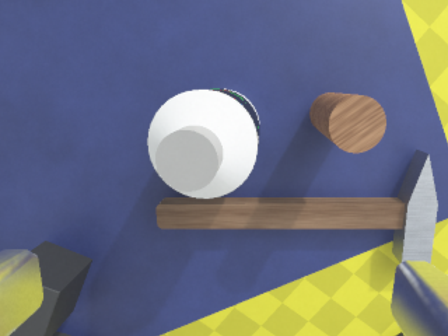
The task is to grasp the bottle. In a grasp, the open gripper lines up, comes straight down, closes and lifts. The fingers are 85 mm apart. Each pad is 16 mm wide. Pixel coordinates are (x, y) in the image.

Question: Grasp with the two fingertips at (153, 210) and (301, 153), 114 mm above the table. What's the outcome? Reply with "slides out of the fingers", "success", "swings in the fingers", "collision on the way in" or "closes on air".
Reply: slides out of the fingers
